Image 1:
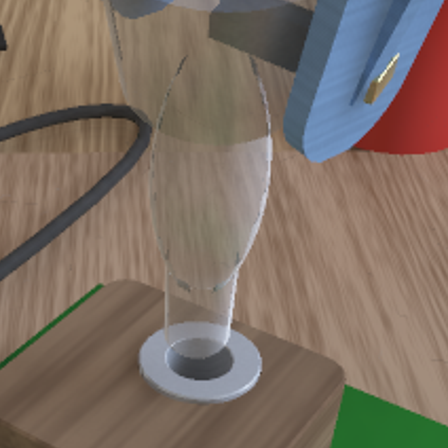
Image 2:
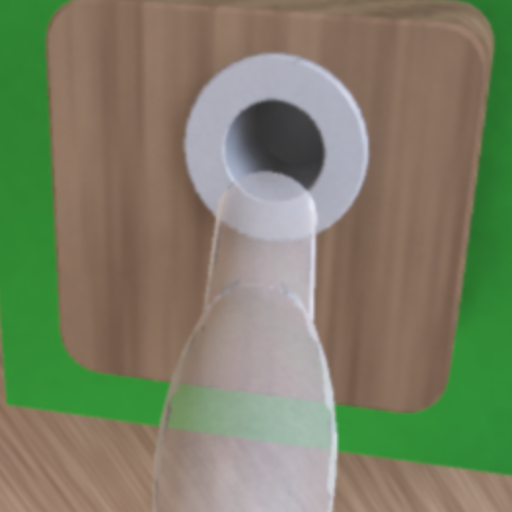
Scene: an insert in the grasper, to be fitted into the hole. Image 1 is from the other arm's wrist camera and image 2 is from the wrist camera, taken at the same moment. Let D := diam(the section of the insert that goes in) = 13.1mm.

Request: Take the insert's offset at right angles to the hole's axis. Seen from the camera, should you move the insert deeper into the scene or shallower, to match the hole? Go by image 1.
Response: Deeper
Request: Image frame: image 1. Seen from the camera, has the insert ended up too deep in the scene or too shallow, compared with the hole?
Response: Too shallow
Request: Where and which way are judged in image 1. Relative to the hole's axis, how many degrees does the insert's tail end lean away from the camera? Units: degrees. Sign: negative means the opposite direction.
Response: -20
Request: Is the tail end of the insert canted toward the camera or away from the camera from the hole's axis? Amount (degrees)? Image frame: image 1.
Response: 20° toward
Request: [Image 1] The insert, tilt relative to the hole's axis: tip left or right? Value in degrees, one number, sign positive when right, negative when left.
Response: 0
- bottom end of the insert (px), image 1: [196, 332]
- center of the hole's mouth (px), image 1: [199, 357]
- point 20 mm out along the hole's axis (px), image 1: [206, 279]
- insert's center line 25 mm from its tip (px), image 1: [202, 255]
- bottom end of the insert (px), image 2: [266, 212]
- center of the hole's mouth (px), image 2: [273, 152]
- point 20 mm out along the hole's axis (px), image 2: [240, 191]
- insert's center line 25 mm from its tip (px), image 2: [256, 335]
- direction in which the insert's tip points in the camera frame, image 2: [0.06, -0.71, 0.70]
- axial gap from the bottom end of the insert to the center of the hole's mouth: 10.9 mm
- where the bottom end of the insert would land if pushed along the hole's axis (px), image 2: [282, 190]
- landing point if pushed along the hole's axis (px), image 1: [192, 373]
